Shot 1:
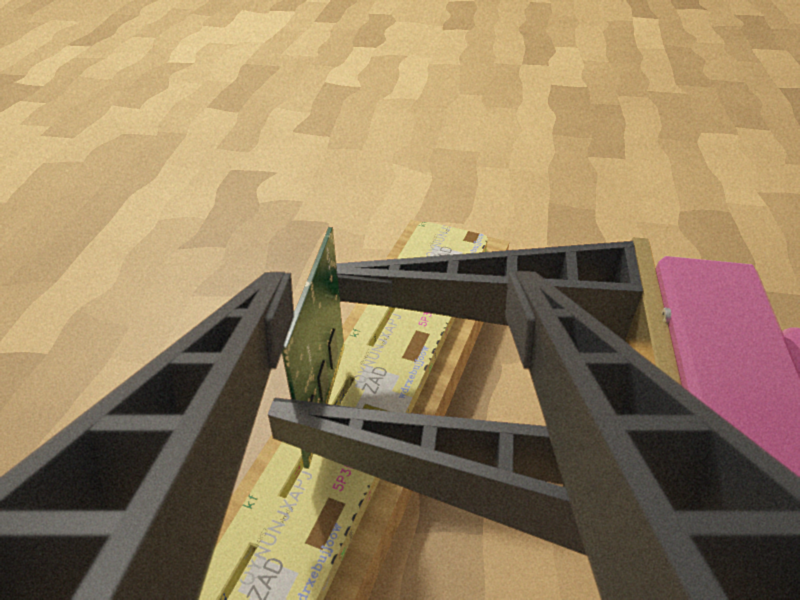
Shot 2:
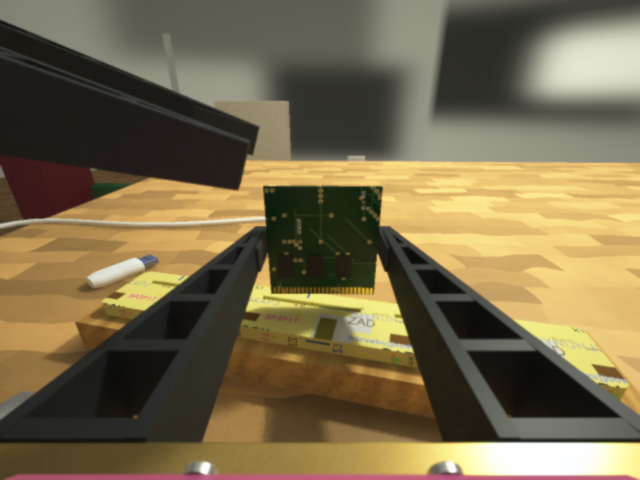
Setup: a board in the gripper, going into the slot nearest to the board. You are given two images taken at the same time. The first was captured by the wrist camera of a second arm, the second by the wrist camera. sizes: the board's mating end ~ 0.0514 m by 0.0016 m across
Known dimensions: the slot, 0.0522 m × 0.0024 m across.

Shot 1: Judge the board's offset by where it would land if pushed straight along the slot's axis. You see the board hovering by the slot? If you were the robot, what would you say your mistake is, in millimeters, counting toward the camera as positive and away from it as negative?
-6 mm
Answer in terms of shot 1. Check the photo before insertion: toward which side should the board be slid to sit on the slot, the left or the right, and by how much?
The left, 3 mm
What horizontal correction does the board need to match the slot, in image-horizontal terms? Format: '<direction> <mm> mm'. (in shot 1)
left 3 mm
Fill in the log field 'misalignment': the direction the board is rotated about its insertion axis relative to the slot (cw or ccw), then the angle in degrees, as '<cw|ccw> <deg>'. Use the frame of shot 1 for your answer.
ccw 13
